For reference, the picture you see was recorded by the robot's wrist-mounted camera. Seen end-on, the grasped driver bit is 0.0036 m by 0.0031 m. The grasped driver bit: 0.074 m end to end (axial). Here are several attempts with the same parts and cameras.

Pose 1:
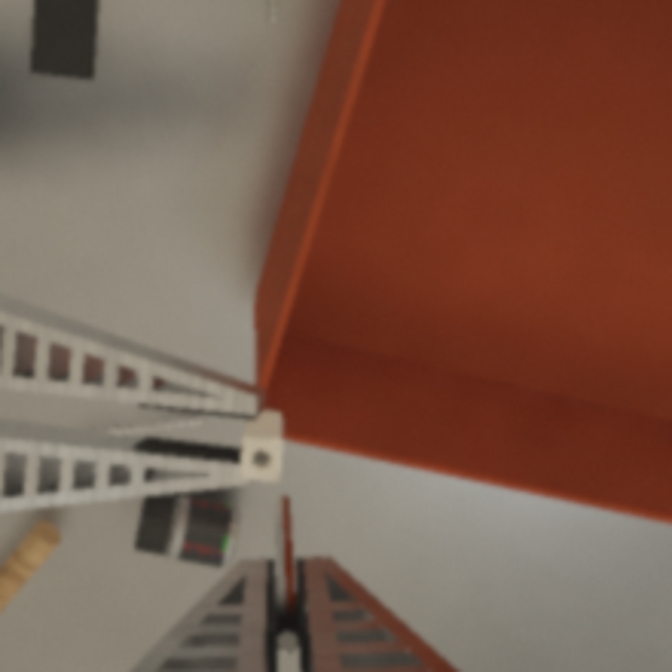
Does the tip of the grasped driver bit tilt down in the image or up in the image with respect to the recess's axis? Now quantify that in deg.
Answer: 0°
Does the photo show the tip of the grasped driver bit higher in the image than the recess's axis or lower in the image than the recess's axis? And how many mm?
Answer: Lower, 8.5 mm
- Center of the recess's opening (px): (261, 459)

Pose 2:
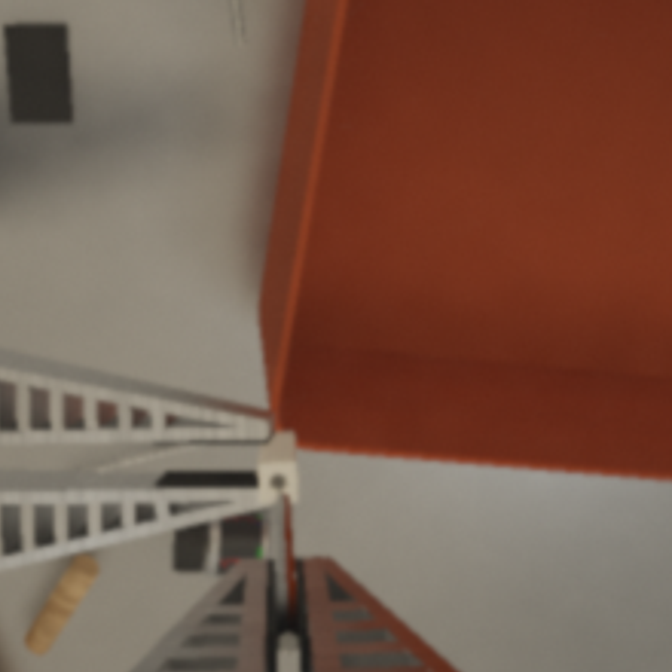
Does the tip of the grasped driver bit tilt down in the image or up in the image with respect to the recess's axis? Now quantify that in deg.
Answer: 0°
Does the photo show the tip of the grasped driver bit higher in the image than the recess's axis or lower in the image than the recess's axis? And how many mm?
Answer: Lower, 0.7 mm
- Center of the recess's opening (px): (278, 482)

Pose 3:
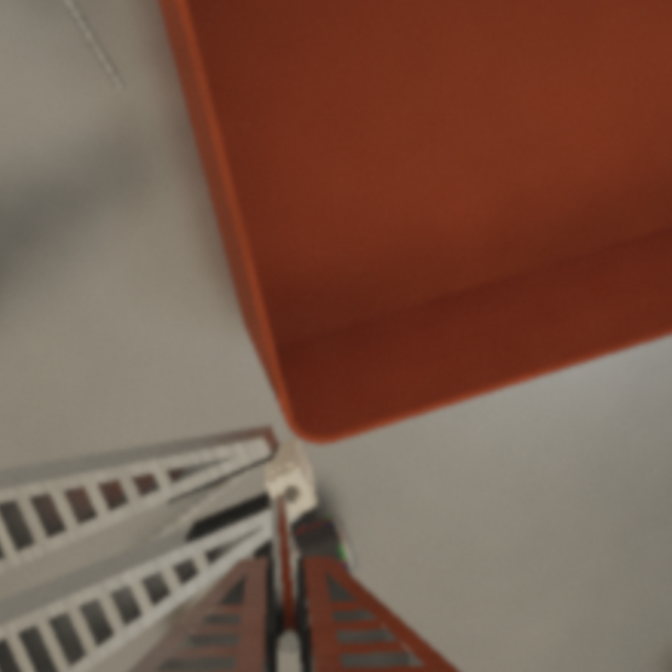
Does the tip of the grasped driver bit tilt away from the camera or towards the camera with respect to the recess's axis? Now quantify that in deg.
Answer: 0°
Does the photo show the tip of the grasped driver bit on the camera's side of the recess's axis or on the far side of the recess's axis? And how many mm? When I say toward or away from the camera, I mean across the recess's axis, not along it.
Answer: Camera's side, 1.0 mm
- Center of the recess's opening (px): (291, 494)

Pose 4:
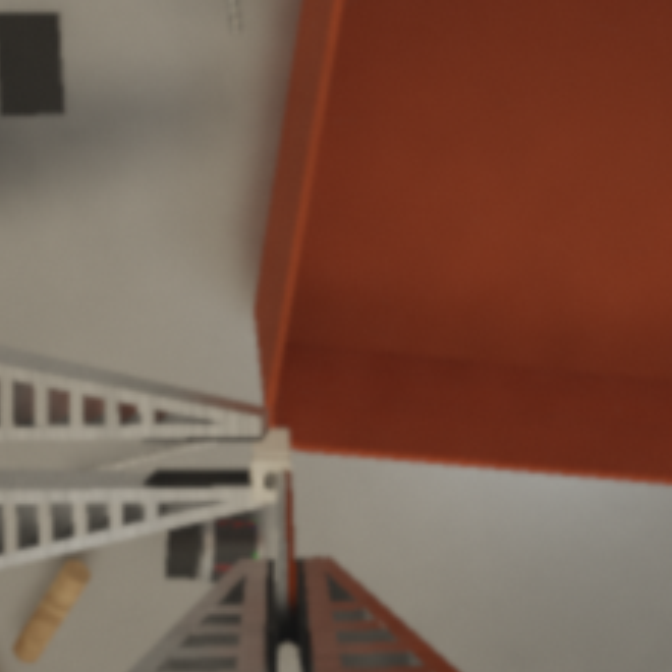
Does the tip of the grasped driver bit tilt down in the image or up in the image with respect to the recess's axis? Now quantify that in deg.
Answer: Up, 6°
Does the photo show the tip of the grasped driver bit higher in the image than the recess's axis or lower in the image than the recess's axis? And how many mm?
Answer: Higher, 1.2 mm
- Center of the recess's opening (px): (271, 481)
